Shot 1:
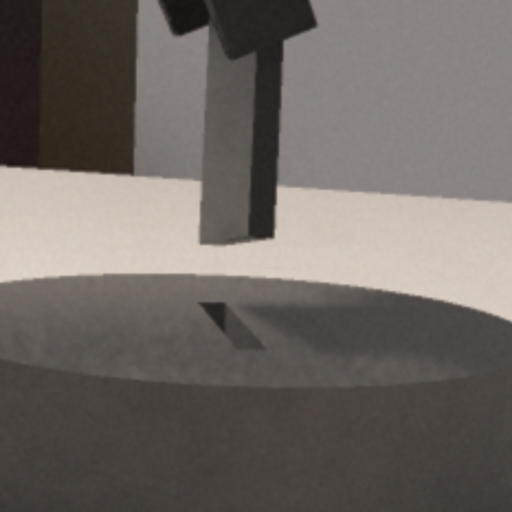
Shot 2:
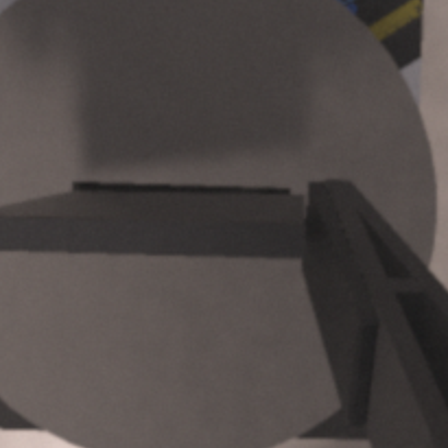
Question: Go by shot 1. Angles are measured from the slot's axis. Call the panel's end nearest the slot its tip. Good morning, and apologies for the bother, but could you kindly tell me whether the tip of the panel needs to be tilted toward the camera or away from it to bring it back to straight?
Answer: Away

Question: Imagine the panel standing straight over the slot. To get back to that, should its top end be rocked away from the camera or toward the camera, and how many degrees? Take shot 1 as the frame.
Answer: Toward the camera, 11 degrees.
